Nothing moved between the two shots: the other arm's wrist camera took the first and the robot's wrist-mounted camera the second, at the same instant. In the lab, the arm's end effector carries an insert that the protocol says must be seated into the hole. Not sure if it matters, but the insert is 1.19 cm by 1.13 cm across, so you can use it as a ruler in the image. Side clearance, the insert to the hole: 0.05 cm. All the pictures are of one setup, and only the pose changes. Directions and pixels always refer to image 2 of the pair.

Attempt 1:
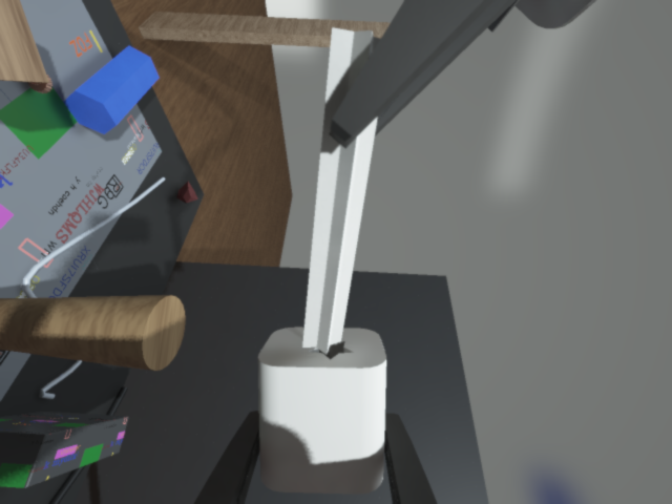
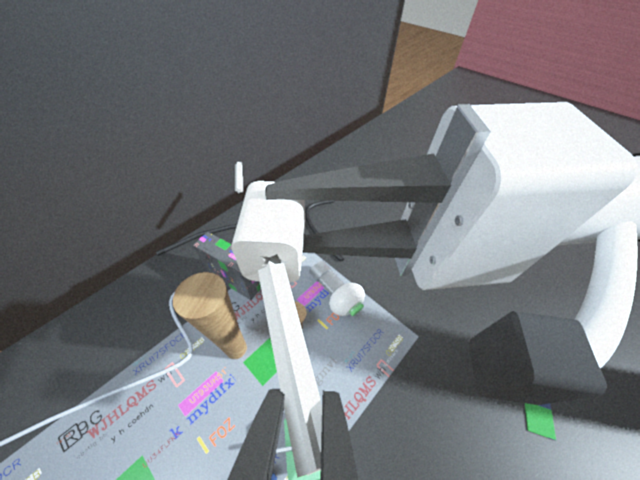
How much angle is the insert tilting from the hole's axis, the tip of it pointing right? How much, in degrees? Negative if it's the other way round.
-17
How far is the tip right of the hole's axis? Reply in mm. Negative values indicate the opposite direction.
-0.3
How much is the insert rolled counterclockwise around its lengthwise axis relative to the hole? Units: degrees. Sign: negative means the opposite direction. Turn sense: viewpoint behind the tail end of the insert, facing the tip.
22
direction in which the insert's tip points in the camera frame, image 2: [-0.29, -0.70, 0.65]

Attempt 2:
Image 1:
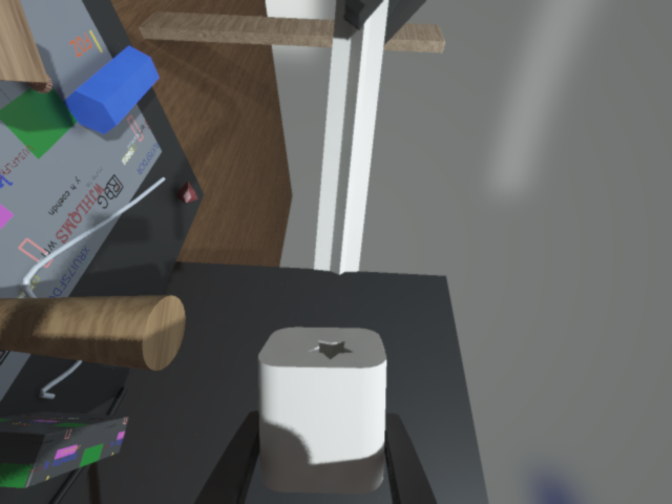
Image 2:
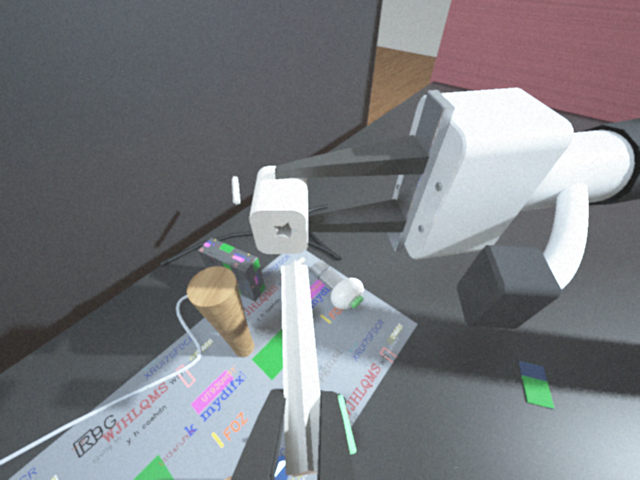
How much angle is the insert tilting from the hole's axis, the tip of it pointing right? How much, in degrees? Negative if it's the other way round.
-4
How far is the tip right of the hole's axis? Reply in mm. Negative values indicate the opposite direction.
5.7
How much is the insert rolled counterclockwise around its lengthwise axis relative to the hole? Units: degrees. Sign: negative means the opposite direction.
12
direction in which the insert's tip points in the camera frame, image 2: [-0.11, -0.70, 0.70]

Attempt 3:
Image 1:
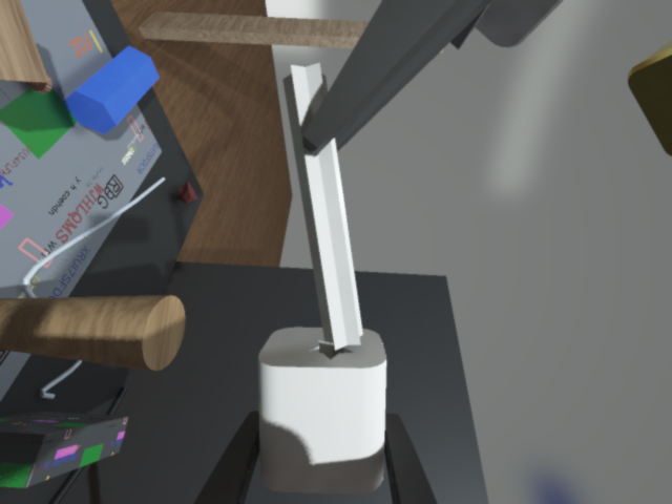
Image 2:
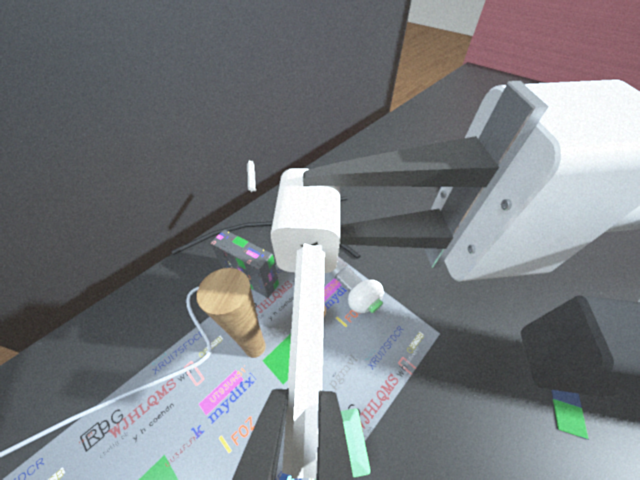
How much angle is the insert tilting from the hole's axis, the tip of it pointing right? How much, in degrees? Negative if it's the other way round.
-2
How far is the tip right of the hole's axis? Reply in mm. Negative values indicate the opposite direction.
-0.4
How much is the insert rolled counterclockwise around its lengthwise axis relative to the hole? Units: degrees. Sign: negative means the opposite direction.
-26
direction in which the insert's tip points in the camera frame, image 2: [0.02, -0.89, 0.46]
